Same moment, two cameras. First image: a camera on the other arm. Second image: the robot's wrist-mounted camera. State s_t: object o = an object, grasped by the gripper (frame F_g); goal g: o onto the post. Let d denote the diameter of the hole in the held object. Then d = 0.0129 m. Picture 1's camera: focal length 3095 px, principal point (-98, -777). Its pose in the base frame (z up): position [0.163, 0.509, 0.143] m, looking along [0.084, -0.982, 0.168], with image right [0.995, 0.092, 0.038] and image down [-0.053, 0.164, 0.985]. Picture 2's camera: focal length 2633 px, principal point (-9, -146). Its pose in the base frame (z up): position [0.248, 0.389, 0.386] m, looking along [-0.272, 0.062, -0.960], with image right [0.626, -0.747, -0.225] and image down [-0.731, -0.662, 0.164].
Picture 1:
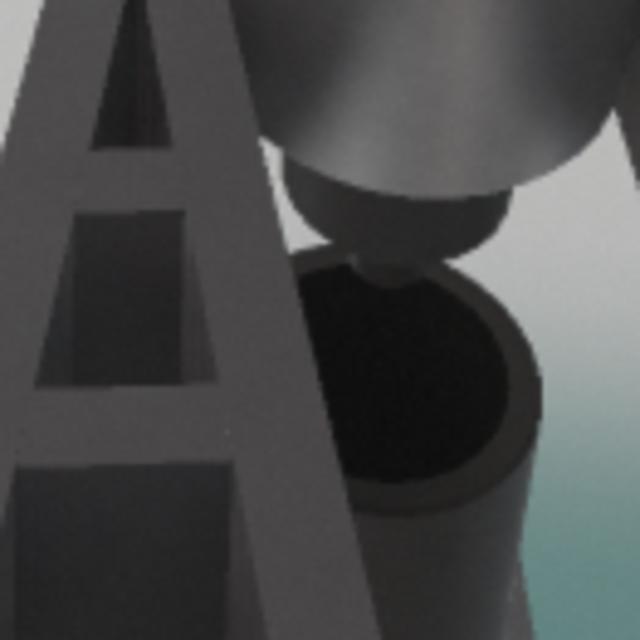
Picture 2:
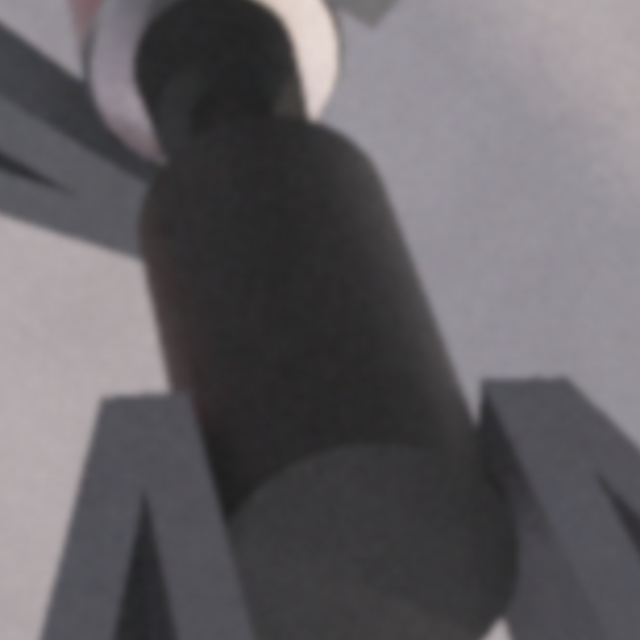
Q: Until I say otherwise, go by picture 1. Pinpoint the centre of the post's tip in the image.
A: (387, 257)
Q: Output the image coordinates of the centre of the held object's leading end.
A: (375, 369)
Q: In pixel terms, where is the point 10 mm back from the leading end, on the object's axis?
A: (359, 501)
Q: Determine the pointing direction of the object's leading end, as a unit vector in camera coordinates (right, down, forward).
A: [0.00, -0.86, -0.51]
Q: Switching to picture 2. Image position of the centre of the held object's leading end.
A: (263, 222)
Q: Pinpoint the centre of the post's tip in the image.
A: (244, 161)
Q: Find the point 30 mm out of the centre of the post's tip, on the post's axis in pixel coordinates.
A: (325, 424)
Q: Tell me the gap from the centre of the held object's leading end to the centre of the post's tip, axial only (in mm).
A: 8 mm
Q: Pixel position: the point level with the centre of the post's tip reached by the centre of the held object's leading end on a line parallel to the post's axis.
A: (244, 161)
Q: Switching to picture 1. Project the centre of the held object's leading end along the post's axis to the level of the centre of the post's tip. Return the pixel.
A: (387, 257)
